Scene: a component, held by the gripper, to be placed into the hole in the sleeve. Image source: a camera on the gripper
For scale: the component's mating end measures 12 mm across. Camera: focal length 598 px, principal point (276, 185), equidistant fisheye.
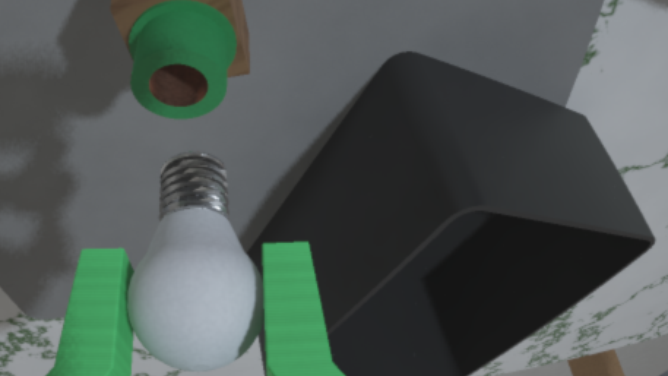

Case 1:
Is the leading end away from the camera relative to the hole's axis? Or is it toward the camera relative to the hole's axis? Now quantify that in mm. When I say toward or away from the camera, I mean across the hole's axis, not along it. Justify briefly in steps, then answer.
Leading end at (193, 170), hole at (178, 86)
Gap along the axis ≈ 26.9 mm
Pushed straight in, it lands at (199, 68)
Its miss has a component of 19.3 px toward the camera
Scale that way ≈ 3.48 px/mm
Offset = 19.3 / 3.48 = 5.5 mm
=> toward, 5.5 mm
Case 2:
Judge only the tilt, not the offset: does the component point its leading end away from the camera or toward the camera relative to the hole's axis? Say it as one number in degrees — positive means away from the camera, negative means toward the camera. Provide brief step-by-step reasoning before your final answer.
Leading end at (193, 170)
30 mm back along its center line: (197, 330)
If it were straight, that would be at (187, 329)
The difference has a component of 0.9 px away from the camera
At about 2.58 px/mm, that's 0.9 / 2.58 = 0.3 mm
Its tail end leans asin(0.3 / 30) = 1° that way, so its leading end points toward the camera
=> -1
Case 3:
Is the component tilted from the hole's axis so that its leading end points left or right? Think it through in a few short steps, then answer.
Leading end at (193, 170)
30 mm back along its center line: (197, 330)
If it were straight, that would be at (187, 329)
The difference has a component of 10.5 px right
At about 6.65 px/mm, that's 10.5 / 6.65 = 1.6 mm
Its tail end leans asin(1.6 / 30) = 3° that way, so its leading end points left
=> left
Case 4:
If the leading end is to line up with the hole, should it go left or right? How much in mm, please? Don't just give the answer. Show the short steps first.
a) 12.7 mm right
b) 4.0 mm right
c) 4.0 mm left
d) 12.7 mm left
Leading end at (193, 170), hole at (178, 86)
Gap along the axis ≈ 26.9 mm
Pushed straight in, it lands at (199, 68)
Its miss has a component of 19.2 px right
Scale that way ≈ 4.76 px/mm
Offset = 19.2 / 4.76 = 4.0 mm
=> c
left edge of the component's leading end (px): (160, 170)
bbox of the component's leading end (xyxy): [160, 150, 225, 189]
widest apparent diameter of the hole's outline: 59 px
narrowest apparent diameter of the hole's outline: 43 px
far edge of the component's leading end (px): (191, 189)
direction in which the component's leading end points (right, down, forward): [-0.10, -0.81, 0.58]
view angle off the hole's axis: 44 deg
